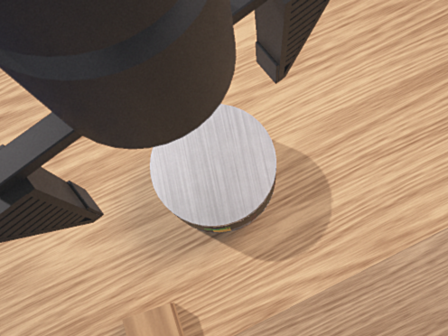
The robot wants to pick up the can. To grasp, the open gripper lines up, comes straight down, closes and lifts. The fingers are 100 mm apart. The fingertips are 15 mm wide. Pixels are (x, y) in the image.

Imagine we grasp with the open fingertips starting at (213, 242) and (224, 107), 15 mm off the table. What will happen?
It's held firmly, and lifts cleanly.
